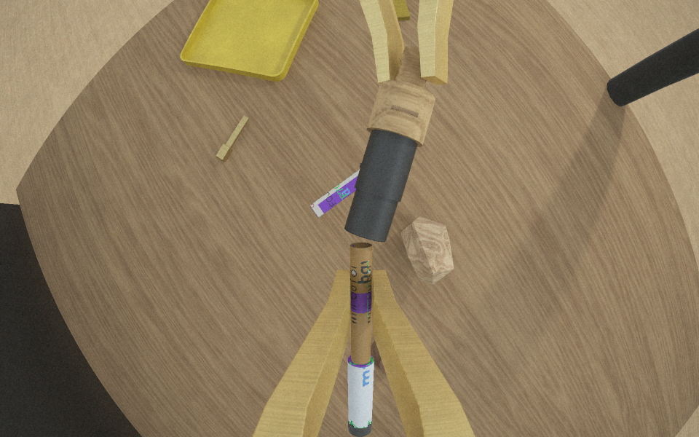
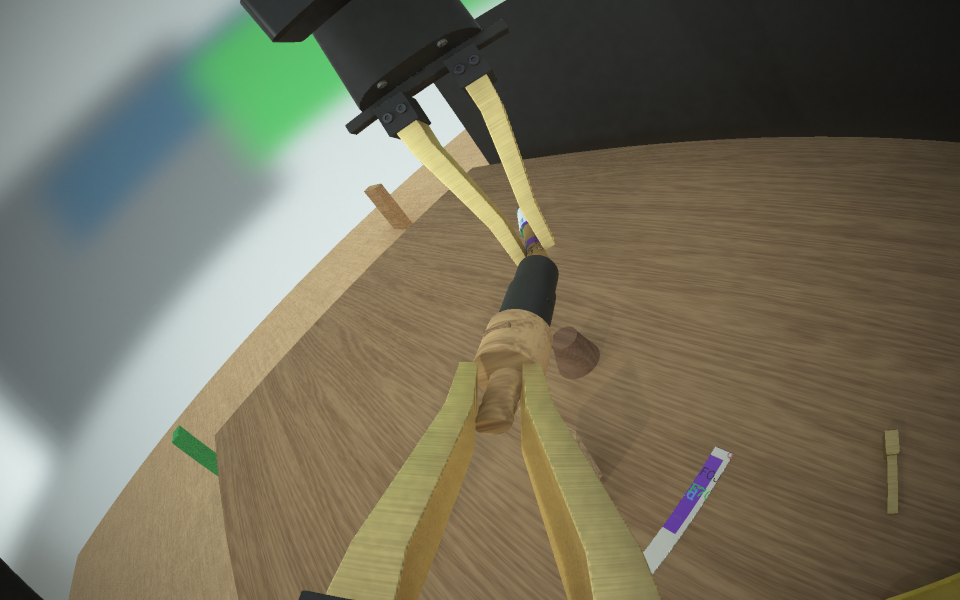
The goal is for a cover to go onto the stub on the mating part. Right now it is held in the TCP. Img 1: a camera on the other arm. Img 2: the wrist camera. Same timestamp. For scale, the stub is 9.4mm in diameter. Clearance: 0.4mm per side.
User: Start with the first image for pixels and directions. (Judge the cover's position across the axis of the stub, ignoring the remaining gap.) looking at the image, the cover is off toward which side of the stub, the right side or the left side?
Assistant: the right side
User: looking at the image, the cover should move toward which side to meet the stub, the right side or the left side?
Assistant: the left side
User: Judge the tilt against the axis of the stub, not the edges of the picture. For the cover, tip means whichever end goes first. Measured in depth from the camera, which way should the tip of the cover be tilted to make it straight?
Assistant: Away from the camera
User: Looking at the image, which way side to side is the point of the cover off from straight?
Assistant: Left
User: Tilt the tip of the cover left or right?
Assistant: Right
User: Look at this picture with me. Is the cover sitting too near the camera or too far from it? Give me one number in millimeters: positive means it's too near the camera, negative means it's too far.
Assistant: -1.2 mm
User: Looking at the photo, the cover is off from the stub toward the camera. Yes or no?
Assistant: No
